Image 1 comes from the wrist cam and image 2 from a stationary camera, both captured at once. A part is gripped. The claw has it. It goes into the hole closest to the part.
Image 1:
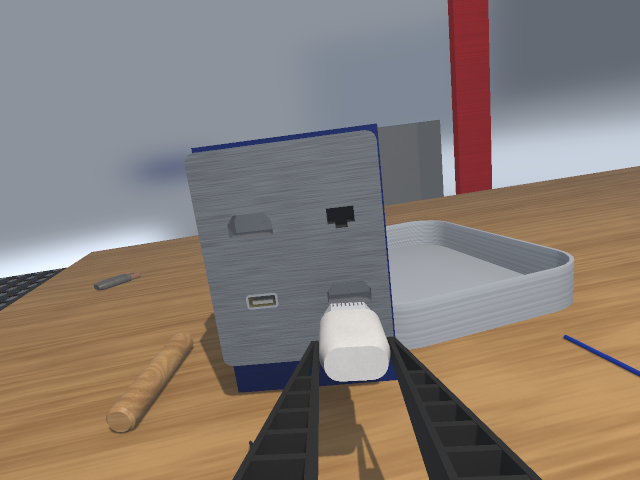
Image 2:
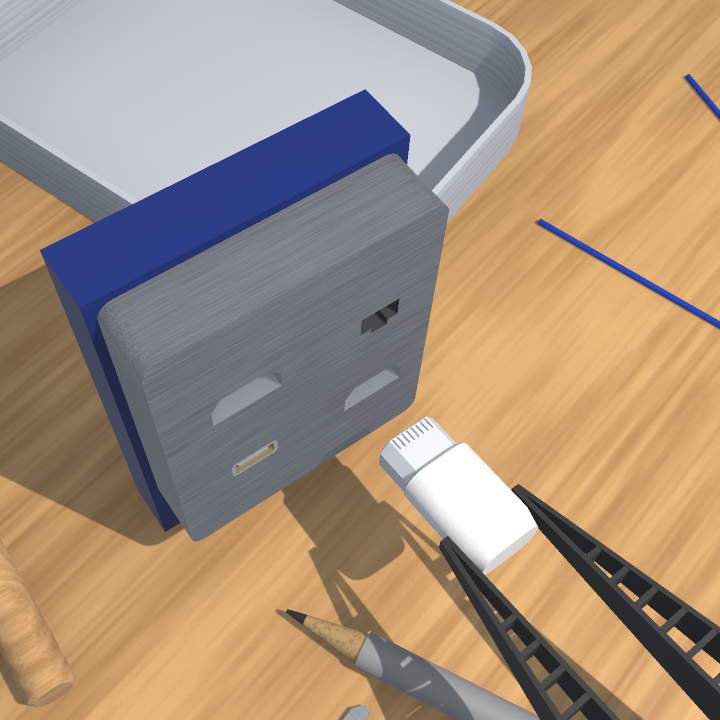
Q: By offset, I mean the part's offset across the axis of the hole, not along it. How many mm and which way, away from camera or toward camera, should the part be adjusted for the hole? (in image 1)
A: 2.4 mm toward the camera.

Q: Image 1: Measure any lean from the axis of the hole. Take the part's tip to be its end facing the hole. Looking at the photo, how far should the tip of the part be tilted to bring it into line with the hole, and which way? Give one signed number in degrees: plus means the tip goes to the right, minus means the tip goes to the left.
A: 2°

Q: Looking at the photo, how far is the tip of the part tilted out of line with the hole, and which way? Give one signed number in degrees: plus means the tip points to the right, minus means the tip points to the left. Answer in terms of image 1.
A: -2°

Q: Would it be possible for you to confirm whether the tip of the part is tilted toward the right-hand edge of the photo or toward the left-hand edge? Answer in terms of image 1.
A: It is tilted toward the left-hand edge.

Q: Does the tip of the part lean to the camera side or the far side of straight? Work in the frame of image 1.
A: It leans to the far side, by 3°.

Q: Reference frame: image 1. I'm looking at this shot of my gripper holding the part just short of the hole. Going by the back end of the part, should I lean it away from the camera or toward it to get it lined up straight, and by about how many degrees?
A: Away from the camera, 3°

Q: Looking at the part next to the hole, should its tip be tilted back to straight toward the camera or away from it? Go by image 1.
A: Its tip should be tilted back toward the camera.

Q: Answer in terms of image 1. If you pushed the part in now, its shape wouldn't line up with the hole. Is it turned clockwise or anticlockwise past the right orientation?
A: It's turned clockwise past it.

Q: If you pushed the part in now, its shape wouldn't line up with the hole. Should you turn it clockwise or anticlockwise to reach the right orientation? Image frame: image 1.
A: Turn it anticlockwise.

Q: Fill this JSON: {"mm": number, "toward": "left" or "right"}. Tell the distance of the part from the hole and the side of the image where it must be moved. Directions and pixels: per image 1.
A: {"mm": 1.2, "toward": "right"}

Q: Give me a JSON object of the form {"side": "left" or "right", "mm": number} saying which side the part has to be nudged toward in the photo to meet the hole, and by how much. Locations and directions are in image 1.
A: {"side": "right", "mm": 1.2}
